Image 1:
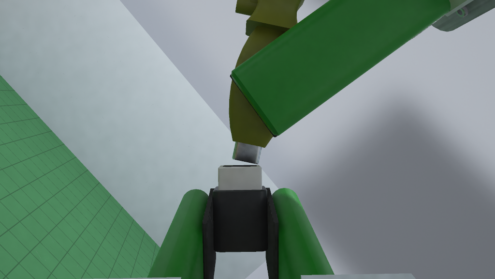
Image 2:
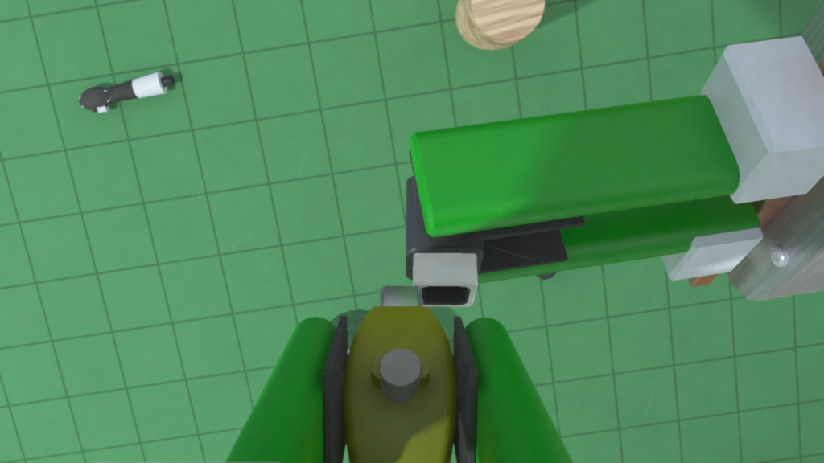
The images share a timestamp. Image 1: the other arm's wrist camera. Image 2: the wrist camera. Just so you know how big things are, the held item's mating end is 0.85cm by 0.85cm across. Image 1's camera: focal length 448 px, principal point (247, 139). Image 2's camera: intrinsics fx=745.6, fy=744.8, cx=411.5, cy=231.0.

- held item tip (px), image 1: (245, 161)
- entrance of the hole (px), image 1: (239, 165)
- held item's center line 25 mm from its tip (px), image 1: (260, 85)
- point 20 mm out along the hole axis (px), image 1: (239, 99)
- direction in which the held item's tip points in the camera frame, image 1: [-0.20, 0.98, -0.02]
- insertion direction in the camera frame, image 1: [0.01, 1.00, -0.02]
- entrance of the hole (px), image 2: (444, 296)
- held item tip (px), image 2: (400, 297)
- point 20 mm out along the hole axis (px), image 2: (446, 393)
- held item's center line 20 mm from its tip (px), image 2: (400, 387)
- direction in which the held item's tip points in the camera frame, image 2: [0.00, -0.77, 0.64]
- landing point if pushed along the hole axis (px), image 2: (400, 292)
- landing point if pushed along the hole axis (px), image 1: (245, 164)
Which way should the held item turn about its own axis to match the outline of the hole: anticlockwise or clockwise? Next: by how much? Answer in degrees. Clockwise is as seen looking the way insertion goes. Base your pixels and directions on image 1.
0°
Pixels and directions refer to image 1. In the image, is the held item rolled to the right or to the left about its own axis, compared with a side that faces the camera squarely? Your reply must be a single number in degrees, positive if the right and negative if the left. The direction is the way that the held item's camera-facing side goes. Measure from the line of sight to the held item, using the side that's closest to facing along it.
1
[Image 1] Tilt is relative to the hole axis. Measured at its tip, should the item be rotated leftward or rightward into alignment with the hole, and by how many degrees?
Rightward, 12°
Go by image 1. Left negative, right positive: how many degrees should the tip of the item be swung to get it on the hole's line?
12°
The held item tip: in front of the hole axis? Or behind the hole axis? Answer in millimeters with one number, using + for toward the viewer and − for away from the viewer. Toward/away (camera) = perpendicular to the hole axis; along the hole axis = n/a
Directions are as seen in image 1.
-8.8
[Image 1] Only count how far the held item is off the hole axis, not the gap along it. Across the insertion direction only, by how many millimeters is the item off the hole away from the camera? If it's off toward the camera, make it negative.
+8.8 mm
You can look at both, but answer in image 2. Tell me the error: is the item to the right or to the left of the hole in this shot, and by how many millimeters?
To the left, 8.7 millimeters
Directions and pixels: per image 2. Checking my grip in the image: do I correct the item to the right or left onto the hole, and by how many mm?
Right, 8.7 mm
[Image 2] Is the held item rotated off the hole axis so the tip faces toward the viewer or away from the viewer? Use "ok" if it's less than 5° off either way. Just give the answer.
away
